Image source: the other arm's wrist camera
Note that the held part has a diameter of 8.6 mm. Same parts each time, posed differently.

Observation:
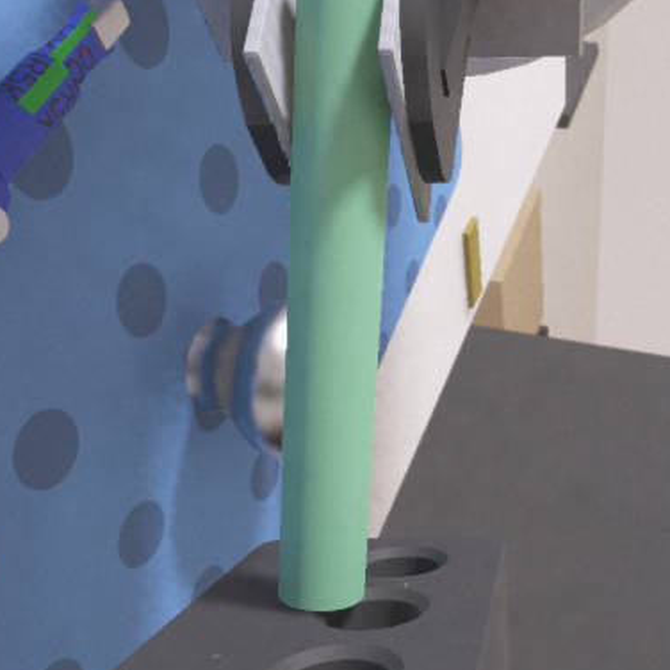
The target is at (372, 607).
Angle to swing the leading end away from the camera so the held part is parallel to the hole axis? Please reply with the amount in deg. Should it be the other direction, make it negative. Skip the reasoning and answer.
-4.0
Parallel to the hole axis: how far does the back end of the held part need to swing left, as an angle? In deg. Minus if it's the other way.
6.0
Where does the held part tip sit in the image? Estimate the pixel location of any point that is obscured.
(321, 593)
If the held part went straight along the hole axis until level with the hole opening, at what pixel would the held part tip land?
(322, 599)

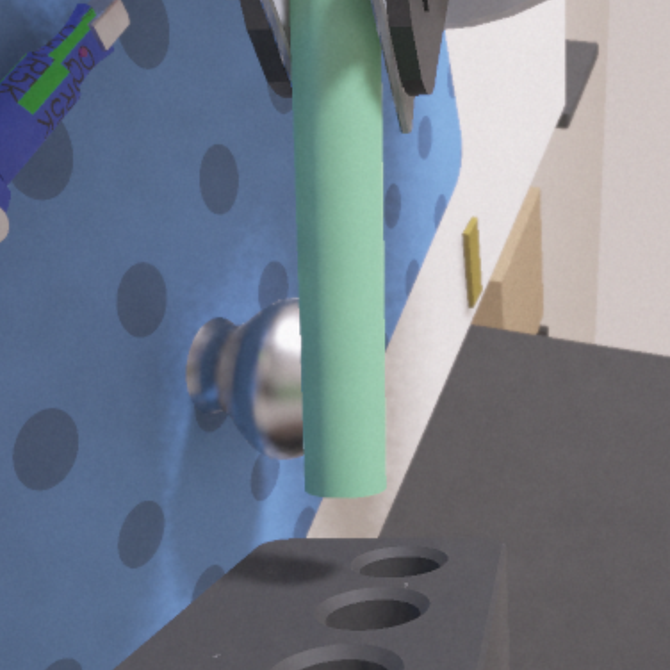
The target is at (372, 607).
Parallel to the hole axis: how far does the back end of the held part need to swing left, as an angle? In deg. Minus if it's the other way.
2.2
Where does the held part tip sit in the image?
(345, 488)
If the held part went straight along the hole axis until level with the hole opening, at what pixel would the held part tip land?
(351, 579)

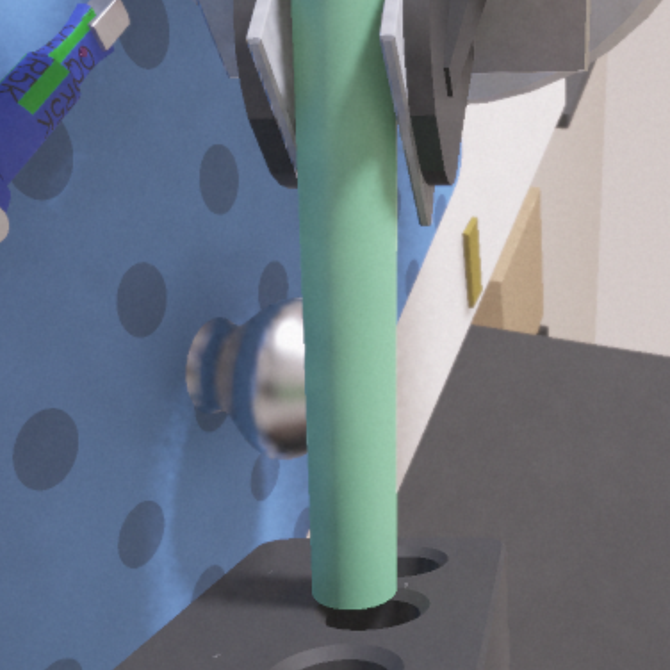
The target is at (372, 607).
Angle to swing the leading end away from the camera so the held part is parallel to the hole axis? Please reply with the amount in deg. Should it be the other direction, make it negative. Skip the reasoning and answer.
-7.4
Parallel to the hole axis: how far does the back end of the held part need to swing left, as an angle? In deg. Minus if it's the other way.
2.3
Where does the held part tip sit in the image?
(354, 589)
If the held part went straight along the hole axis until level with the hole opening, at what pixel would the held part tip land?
(355, 596)

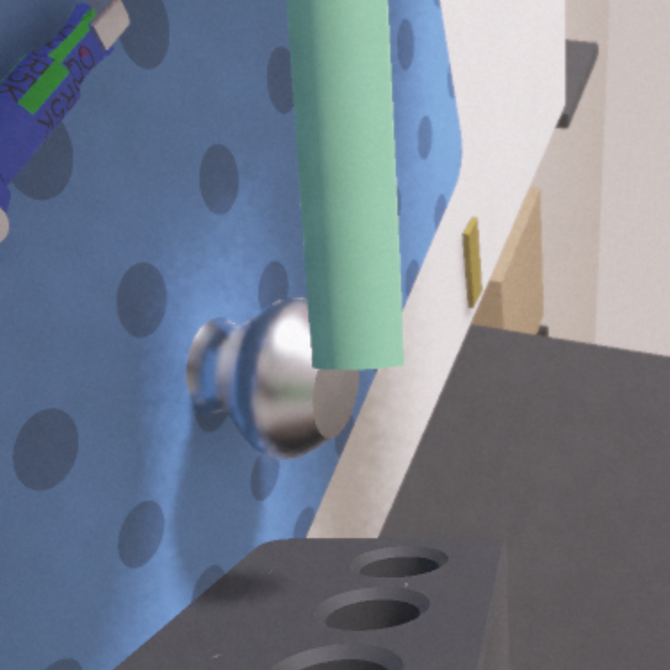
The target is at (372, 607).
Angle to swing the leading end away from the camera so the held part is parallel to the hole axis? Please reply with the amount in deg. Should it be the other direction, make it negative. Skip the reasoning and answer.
0.0
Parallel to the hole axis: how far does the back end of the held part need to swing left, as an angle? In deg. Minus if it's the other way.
0.0
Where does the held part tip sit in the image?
(358, 365)
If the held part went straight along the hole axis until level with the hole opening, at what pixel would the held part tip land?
(372, 607)
